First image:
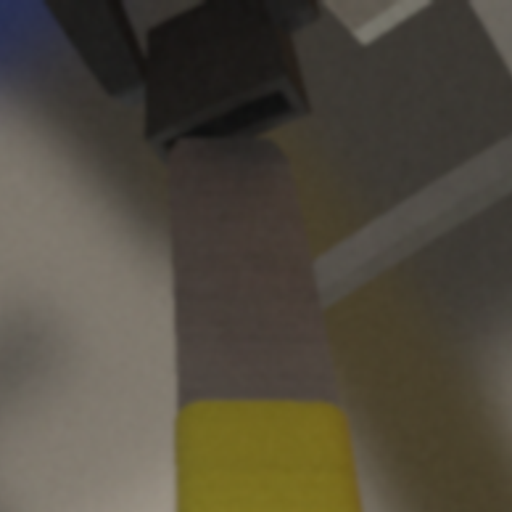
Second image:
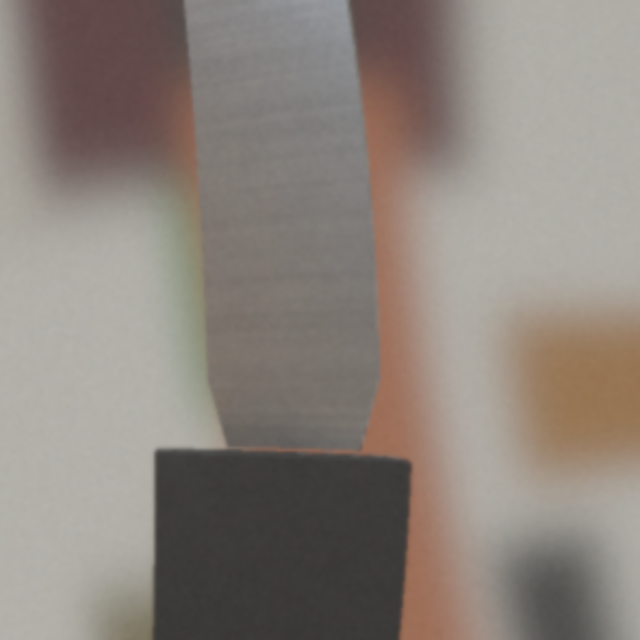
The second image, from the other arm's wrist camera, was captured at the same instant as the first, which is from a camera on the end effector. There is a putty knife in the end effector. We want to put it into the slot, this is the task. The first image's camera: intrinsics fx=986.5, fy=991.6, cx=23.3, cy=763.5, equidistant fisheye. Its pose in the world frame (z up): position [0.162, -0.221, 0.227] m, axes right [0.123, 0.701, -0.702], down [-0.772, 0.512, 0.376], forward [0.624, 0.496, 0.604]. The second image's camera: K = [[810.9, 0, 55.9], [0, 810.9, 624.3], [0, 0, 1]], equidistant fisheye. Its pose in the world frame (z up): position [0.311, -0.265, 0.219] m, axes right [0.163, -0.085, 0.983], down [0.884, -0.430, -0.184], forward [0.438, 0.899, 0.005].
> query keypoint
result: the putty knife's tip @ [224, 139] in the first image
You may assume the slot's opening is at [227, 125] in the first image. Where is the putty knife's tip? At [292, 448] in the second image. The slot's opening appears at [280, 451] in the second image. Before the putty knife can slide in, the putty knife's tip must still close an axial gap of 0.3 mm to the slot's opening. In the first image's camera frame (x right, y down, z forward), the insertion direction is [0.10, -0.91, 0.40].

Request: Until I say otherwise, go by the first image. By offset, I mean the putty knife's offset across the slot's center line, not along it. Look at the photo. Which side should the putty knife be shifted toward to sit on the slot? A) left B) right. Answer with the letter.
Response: B
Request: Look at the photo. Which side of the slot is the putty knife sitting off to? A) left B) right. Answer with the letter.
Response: A
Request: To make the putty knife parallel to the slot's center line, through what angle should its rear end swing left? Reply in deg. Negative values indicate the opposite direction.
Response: +1
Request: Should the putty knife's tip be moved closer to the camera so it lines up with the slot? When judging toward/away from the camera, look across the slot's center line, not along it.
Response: Yes
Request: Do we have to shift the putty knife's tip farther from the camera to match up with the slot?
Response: No
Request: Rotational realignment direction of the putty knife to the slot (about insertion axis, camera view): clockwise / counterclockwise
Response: counterclockwise
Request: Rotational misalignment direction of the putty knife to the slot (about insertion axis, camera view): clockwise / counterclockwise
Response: clockwise
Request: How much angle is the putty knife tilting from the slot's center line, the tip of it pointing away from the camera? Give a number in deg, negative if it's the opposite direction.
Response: +1
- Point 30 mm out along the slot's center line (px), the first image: [236, 220]
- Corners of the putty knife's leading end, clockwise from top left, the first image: [178, 138], [270, 138], [270, 142], [178, 141]
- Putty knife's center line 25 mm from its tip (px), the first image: [235, 215]
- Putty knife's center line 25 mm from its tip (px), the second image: [285, 230]
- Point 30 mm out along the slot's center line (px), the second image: [277, 186]
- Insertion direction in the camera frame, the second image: [0.01, 0.97, 0.25]
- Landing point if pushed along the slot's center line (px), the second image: [292, 451]
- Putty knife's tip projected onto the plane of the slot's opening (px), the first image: [224, 138]
